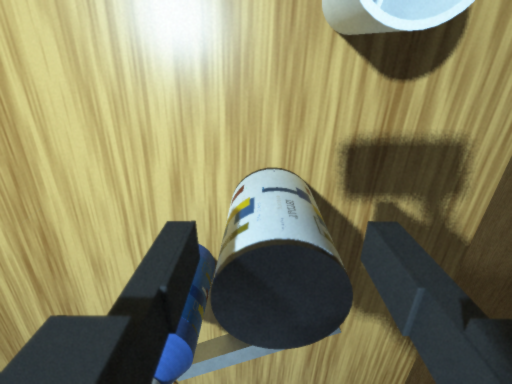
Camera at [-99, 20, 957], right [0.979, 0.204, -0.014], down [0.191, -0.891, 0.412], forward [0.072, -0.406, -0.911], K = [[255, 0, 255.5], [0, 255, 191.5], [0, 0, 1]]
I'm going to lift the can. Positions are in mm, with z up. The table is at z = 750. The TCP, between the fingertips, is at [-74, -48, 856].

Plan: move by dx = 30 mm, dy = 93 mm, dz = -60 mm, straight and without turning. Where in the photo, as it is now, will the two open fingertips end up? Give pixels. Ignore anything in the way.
[294, 49] and [438, 48]

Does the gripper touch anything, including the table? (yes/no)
no
